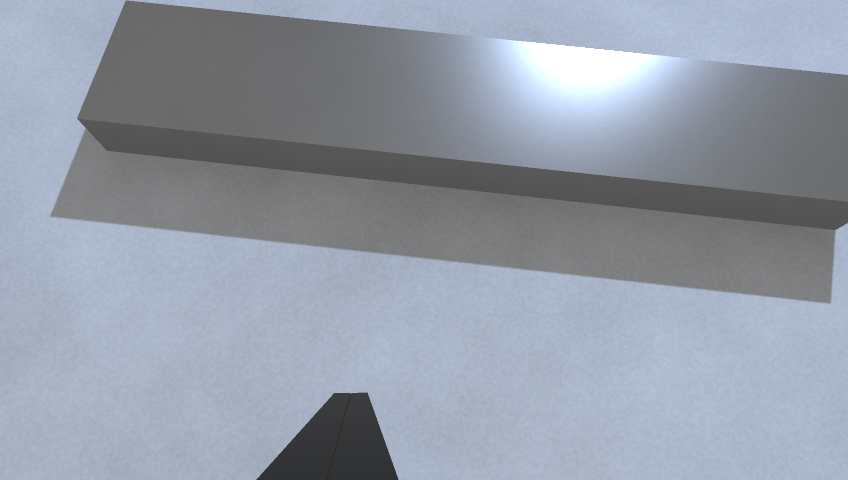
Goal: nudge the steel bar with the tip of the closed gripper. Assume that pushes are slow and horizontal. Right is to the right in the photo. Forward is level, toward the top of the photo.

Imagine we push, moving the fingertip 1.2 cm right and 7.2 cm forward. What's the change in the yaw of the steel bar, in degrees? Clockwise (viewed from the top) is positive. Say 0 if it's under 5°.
18
